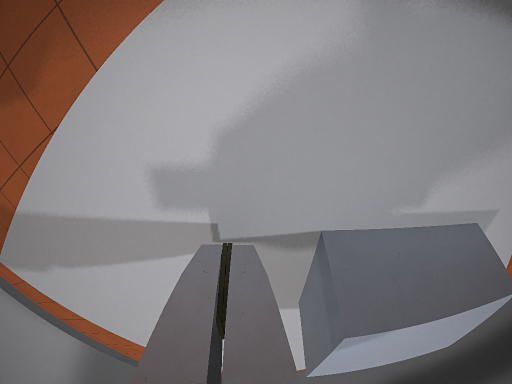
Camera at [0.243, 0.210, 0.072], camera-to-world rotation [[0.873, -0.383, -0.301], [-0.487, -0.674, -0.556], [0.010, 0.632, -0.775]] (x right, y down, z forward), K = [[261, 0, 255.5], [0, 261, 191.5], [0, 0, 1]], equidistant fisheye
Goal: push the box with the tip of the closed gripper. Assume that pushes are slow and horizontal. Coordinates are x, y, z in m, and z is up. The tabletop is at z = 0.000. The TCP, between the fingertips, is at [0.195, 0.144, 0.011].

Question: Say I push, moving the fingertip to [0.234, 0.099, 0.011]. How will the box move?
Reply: It slides along with almost no turn.

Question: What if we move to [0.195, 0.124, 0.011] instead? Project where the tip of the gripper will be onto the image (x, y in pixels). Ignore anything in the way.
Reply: [255, 279]

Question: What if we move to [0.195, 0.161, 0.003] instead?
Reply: [206, 214]

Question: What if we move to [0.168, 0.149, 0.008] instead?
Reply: [170, 261]

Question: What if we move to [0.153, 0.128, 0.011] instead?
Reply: [176, 294]

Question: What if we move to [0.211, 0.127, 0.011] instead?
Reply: [284, 265]

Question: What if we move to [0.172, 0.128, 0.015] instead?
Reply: [205, 294]
